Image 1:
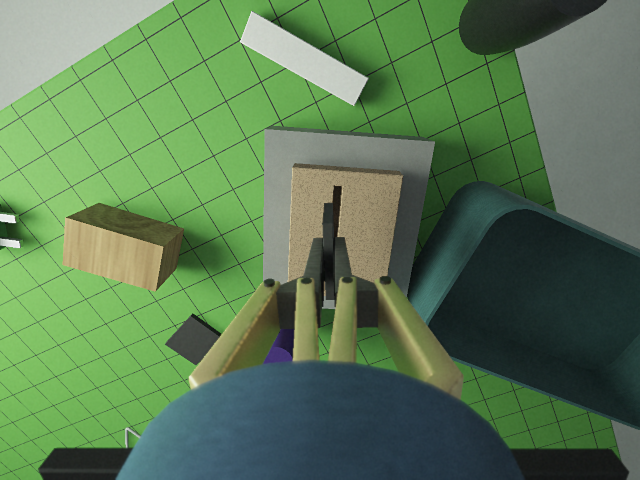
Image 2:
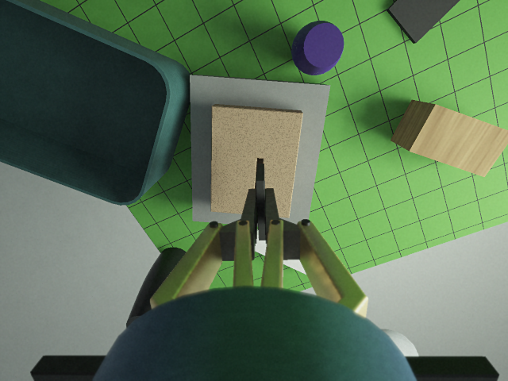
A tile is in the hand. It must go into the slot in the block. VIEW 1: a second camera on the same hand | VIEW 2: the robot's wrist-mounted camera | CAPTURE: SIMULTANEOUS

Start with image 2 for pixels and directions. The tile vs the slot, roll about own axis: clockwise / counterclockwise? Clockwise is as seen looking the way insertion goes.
Counterclockwise
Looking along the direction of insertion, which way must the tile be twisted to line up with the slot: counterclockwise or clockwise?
clockwise
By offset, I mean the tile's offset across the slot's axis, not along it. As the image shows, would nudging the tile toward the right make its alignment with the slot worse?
Yes
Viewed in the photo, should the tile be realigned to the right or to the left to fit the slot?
Left
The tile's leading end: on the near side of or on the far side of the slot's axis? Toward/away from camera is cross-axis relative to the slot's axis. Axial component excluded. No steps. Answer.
Near side
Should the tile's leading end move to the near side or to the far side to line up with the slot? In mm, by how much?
Far side, 3.9 mm
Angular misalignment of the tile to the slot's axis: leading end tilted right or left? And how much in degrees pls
0°
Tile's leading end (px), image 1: (329, 237)
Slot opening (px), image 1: (335, 218)
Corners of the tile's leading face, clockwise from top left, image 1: (324, 202), (332, 202), (335, 268), (327, 269)
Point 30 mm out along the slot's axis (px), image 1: (336, 234)
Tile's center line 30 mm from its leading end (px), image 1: (329, 258)
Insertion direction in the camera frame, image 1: [0.03, -0.37, 0.93]
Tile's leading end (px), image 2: (261, 190)
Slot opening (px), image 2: (258, 182)
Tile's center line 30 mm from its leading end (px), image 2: (261, 207)
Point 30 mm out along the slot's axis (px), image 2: (256, 197)
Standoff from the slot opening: 25.4 mm
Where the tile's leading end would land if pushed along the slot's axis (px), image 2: (262, 178)
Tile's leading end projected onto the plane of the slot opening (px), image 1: (329, 223)
